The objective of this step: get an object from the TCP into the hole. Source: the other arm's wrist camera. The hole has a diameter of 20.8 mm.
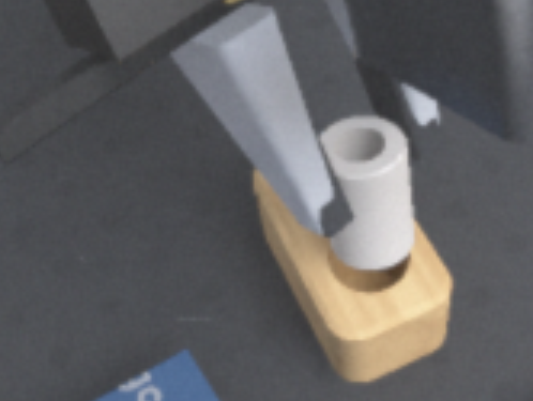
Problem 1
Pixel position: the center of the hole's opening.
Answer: (369, 257)
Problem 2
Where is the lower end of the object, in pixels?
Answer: (372, 237)
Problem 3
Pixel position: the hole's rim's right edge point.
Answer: (410, 255)
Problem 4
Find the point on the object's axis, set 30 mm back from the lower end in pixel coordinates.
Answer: (360, 146)
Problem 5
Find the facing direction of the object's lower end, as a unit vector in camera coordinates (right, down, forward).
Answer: [0.08, 0.72, 0.69]
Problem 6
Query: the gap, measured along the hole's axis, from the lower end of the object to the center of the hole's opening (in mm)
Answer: 8 mm
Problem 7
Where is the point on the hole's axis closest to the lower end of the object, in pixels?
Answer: (368, 239)
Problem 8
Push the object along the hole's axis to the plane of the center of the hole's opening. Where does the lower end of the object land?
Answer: (373, 255)
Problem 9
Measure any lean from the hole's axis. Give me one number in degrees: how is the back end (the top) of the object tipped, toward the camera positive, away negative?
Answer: -9°
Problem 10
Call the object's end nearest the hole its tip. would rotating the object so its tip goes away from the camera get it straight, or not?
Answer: yes
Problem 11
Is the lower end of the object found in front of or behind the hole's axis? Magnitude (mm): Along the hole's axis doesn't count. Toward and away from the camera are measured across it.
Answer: Behind, 1 mm
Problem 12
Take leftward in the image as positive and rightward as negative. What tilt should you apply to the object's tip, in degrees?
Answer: 4°
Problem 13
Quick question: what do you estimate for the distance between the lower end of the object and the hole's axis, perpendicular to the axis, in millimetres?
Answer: 1 mm
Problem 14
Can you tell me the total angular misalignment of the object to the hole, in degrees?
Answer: 10 deg
